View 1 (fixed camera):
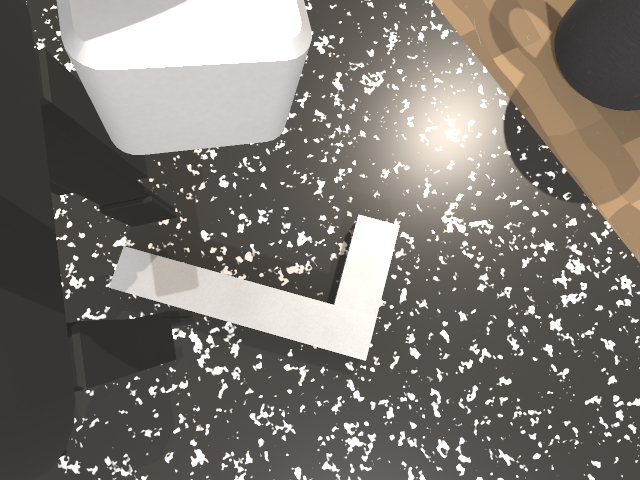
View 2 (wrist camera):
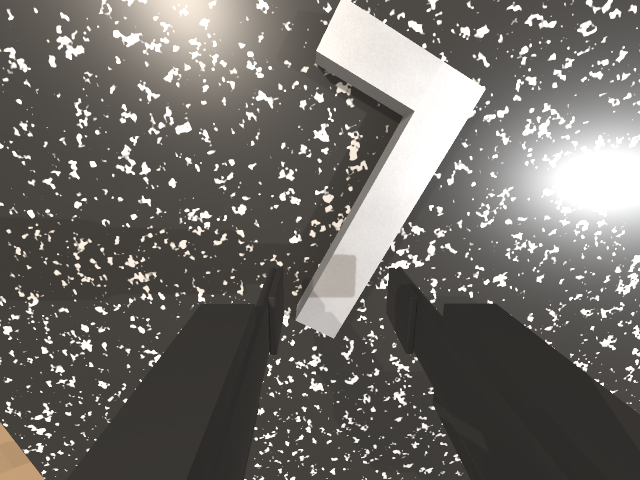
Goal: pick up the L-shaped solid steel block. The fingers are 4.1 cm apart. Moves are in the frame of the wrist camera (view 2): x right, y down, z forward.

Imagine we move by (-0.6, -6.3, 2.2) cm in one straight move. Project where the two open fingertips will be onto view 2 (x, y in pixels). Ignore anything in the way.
(276, 146) and (364, 147)

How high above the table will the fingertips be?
-0.6 cm

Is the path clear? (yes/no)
no

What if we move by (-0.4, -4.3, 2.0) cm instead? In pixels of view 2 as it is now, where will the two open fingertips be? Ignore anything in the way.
(279, 190) and (369, 191)

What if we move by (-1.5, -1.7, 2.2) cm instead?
(257, 247) and (345, 247)
